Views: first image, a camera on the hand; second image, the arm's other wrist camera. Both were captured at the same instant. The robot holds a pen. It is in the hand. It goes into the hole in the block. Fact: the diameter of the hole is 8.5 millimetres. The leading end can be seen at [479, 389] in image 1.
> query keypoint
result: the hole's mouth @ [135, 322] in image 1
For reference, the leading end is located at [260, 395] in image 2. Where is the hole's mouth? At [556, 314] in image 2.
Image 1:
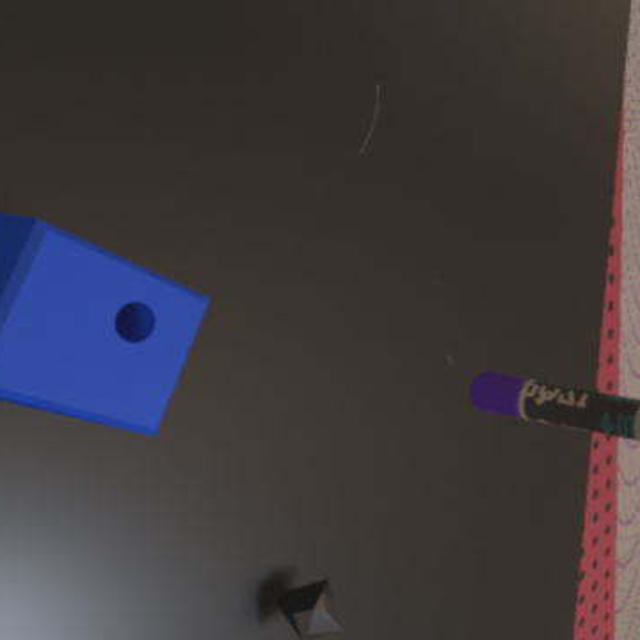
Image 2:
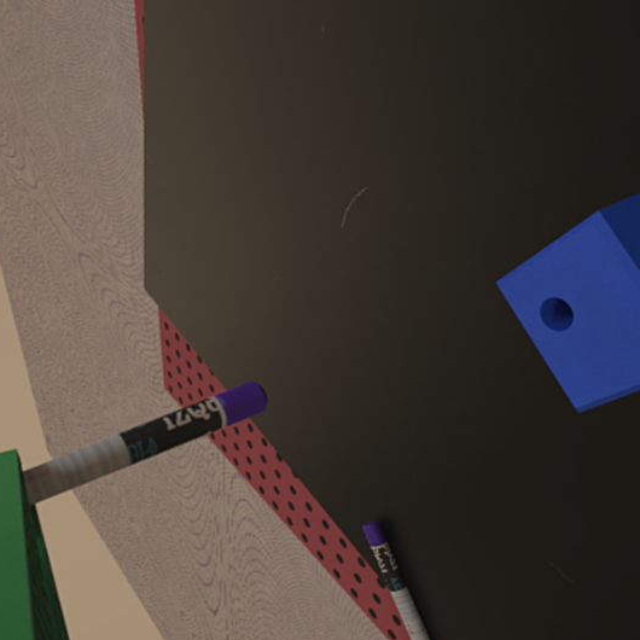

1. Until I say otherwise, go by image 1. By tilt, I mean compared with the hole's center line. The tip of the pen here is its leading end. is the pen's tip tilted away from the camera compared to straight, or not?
no

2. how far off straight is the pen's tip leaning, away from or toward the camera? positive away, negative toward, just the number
-2°

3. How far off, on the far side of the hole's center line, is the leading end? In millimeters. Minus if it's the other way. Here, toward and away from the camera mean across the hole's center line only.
10.5

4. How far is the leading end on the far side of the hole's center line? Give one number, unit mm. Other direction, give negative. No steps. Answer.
10.5
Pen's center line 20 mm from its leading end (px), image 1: [572, 407]
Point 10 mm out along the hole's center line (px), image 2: [520, 330]
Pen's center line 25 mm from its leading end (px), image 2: [161, 434]
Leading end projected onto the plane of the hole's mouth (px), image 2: [527, 280]
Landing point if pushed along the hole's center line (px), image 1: [182, 332]

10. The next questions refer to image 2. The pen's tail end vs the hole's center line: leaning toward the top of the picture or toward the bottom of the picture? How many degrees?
1 deg up

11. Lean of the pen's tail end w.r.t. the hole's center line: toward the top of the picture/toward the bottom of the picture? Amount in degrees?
1 deg up

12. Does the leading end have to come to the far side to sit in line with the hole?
No

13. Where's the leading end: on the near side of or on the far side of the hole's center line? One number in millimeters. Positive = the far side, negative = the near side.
2.9
